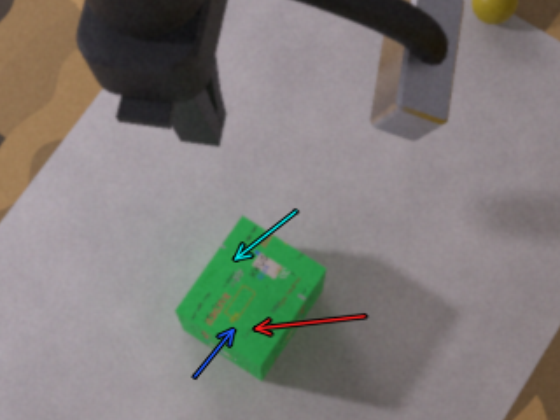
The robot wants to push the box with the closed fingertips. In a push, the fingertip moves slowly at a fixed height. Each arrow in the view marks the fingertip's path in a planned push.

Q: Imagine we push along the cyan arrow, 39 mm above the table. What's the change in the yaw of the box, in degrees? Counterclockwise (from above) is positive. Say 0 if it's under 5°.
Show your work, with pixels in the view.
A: The push goes from (295, 211) to (235, 258).
In the view, it goes mostly left.
The center of mass is at (252, 300). Projected to the push's height, it's at (251, 293).
The push's line passes above the center of mass.
Pushing left, above the center of mass, turns it counterclockwise.
Answer: 31
